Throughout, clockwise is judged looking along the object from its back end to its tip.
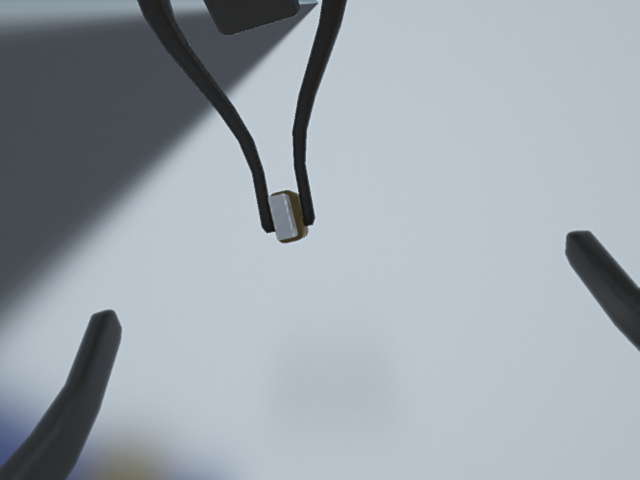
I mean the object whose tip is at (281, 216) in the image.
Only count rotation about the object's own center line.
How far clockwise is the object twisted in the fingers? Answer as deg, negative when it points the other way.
3.1
